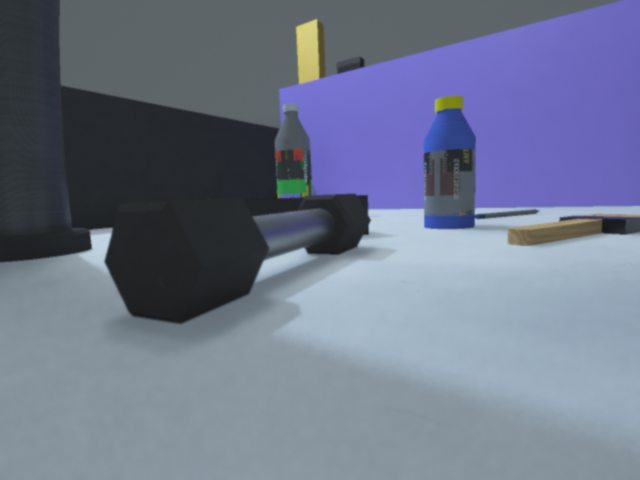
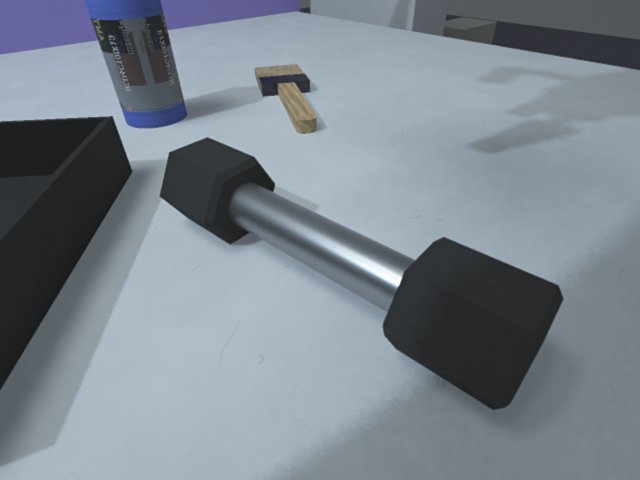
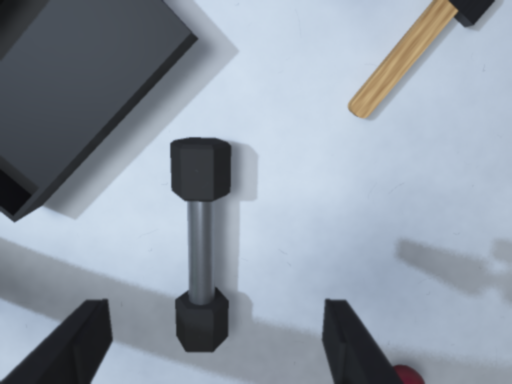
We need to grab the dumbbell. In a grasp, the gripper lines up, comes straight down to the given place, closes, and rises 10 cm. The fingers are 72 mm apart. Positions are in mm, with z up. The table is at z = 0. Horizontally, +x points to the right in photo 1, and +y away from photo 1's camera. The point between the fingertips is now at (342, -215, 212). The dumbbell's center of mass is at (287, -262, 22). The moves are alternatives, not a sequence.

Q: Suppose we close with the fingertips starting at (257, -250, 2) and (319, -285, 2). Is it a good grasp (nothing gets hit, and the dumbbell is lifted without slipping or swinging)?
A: Yes

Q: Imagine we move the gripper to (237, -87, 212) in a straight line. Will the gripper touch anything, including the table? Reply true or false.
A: false

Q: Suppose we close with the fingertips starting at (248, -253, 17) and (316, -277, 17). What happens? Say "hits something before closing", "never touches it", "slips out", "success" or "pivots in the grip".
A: success

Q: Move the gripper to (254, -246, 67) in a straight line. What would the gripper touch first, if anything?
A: Nothing

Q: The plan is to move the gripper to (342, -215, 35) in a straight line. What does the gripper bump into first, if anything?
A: The dumbbell

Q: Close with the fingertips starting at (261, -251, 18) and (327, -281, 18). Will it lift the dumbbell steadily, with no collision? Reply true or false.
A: true

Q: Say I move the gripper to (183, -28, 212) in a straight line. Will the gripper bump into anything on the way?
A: No
